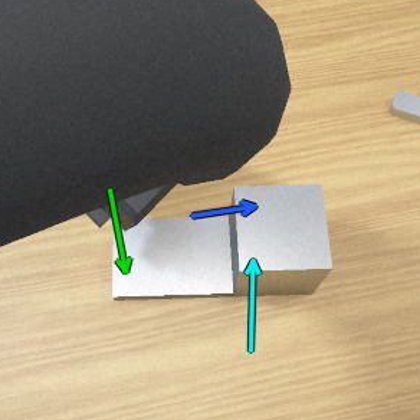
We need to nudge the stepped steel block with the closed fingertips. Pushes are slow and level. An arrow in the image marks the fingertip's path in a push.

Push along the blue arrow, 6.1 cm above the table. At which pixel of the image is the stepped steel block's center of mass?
(253, 246)

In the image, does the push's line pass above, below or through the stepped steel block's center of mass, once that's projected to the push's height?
Above it

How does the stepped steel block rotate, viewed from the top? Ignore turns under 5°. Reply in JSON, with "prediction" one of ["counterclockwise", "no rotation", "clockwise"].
{"prediction": "clockwise"}
